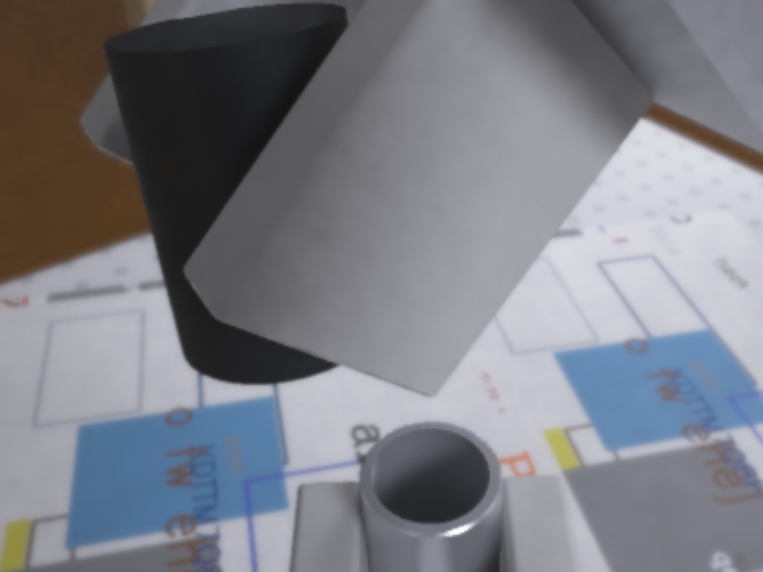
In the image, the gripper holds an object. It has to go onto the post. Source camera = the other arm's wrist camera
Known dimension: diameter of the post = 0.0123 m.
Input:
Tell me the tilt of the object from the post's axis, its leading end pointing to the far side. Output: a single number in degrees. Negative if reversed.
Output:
-12

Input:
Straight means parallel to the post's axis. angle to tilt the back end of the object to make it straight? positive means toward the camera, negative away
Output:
+12°

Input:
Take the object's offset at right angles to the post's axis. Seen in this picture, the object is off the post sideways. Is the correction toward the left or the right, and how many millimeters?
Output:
Toward the right, 10.5 mm

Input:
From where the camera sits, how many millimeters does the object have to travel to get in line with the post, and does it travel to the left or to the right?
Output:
10.5 mm, to the right

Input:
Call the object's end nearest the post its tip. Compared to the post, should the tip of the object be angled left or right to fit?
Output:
Left.

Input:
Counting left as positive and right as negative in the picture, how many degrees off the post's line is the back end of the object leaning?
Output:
2°

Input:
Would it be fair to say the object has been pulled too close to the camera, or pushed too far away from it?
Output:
pushed

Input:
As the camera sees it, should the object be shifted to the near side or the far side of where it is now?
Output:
the near side
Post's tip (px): (430, 473)
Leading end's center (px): (285, 329)
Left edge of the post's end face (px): (358, 482)
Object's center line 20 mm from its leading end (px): (238, 81)
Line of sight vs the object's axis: 61 degrees
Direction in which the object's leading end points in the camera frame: [0.11, 0.90, 0.42]
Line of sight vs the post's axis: 39 degrees
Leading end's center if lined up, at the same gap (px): (425, 359)
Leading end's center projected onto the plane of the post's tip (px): (304, 440)
